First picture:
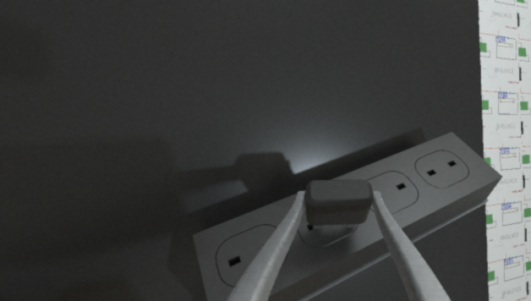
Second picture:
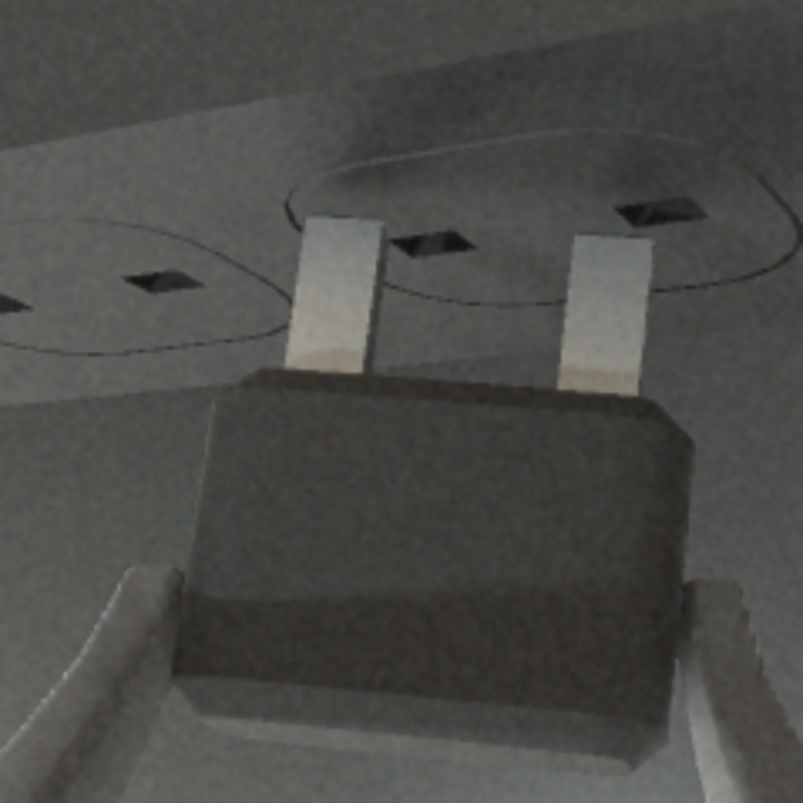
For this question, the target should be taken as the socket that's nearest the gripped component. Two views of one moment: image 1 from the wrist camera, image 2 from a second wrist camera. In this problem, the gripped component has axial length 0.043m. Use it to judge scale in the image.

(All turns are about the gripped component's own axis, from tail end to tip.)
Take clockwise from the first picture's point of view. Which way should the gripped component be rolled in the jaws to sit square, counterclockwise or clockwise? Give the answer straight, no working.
clockwise

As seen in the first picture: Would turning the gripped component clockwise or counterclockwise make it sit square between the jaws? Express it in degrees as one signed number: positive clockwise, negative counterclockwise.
5

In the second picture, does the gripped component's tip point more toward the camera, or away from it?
away
